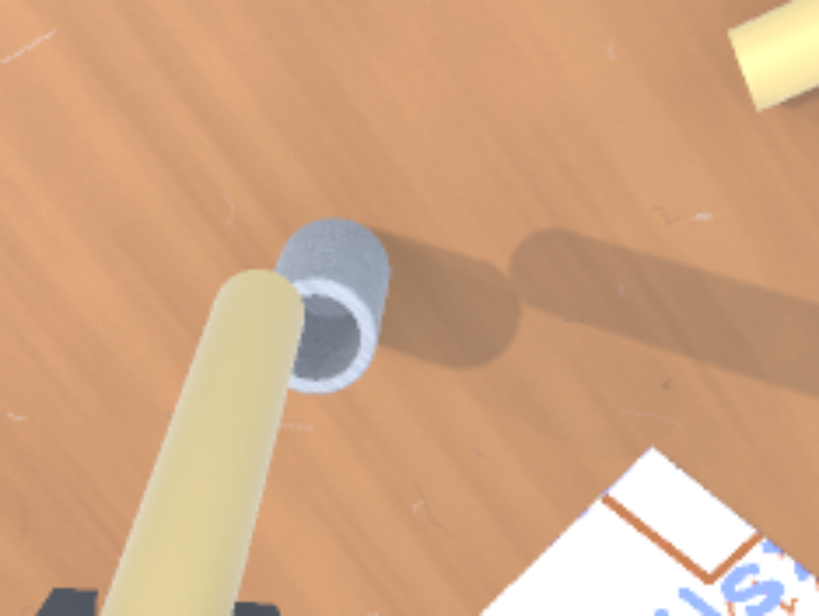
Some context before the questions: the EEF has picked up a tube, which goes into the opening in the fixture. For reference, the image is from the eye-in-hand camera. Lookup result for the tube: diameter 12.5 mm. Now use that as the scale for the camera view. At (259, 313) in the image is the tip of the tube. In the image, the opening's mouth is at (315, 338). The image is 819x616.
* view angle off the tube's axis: 21°
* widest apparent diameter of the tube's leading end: 92 px
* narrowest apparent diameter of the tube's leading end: 86 px
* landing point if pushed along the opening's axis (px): (279, 254)
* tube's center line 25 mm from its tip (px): (237, 383)
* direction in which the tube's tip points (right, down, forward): [0.17, -0.51, 0.85]
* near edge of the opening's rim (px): (328, 296)

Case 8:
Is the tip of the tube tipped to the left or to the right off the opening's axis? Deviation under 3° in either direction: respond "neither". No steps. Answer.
neither

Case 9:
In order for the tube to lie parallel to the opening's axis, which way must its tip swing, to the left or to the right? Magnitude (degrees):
right, 1°
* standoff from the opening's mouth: 25 mm

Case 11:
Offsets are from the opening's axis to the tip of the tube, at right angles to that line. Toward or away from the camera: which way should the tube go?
Away from the camera

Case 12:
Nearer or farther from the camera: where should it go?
farther
